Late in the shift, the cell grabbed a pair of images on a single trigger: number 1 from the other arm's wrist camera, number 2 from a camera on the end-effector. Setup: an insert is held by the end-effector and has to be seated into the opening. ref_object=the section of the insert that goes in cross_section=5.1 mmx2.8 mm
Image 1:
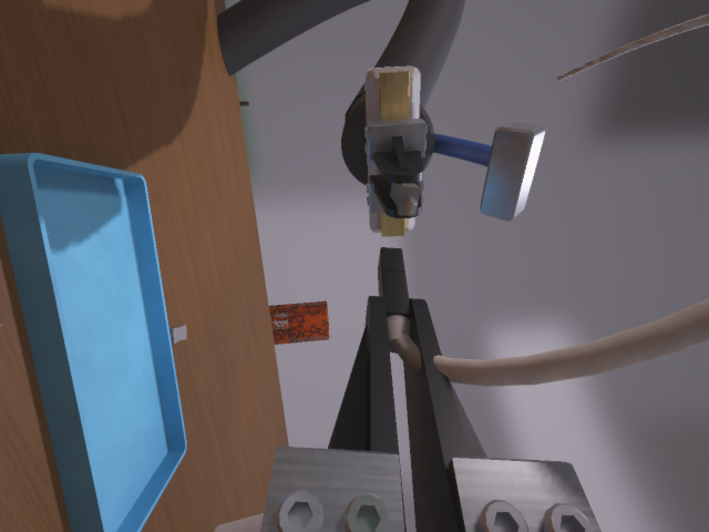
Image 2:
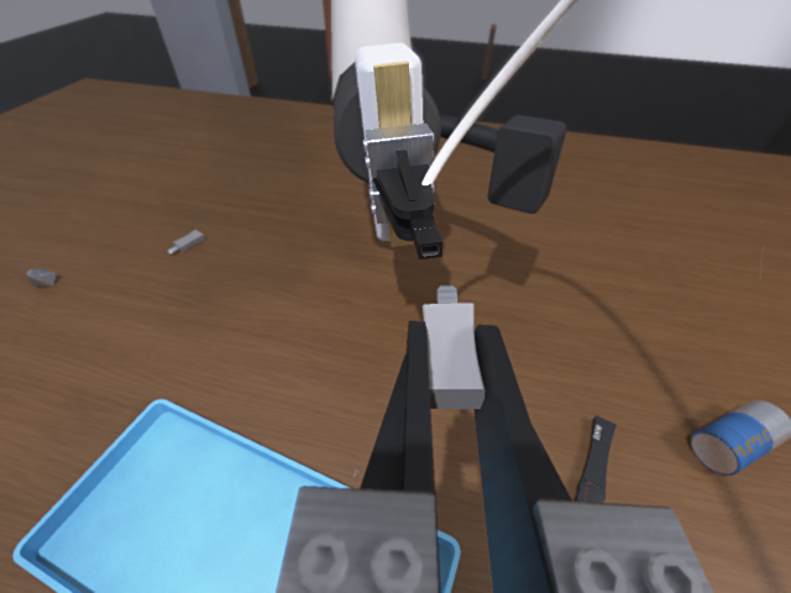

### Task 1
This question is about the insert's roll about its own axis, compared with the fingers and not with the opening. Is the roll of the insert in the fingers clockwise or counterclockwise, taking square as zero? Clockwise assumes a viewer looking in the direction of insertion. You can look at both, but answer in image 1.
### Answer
Counterclockwise
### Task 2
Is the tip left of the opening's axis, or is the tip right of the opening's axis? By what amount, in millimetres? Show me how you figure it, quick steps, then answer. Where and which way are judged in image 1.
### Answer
Tip at (413, 209), opening at (389, 259)
Gap along the axis ≈ 36.0 mm
Pushed straight in, it lands at (426, 267)
Its miss has a component of 35.4 px right
Scale that way ≈ 3.34 px/mm
Offset = 35.4 / 3.34 = 10.6 mm
Answer: Right, 10.6 mm
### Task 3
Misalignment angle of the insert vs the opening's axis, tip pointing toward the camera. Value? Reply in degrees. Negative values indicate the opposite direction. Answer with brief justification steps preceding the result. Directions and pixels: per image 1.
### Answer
Tip at (413, 209)
30 mm back along its center line: (400, 187)
If it were straight, that would be at (406, 176)
The difference has a component of 9.1 px away from the camera
At about 2.01 px/mm, that's 9.1 / 2.01 = 4.5 mm
Its rear end leans asin(4.5 / 30) = 9° that way, so its tip points toward the camera
Answer: 9
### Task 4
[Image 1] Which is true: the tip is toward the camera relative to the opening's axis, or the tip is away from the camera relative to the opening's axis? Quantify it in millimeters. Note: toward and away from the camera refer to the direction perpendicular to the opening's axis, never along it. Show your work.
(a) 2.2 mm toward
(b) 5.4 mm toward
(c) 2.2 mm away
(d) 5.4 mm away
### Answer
Image 1: tip at (413, 209), opening at (389, 259)
Image 2: tip at (446, 288), opening at (430, 250)
Let g be the gap along the axis, d the offset away from image 1's camera, and s the offset to the right in image 1
s ≈ 10.6 mm
In image 1 it looks 18.5 mm out along the axis: 0.61 g - 0.79 d + 0.07 s = 18.5
In image 2 it looks 0.8 mm across the axis (right is positive): -0.86 d + 0.51 s = 0.8
Solving: g = 36.0 mm, d = 5.4 mm
Answer: d
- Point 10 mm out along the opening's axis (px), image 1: (387, 240)
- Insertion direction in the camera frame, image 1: [-0.02, 0.63, -0.78]
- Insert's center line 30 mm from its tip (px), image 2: (452, 386)
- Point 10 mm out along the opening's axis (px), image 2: (436, 267)
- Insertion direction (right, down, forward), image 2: [-0.11, -0.63, 0.77]
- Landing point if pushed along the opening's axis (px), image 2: (423, 222)
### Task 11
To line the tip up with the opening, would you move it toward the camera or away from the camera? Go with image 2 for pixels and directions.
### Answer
Away
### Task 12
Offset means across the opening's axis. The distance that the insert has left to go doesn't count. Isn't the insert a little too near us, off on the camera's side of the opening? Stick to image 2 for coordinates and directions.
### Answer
Yes
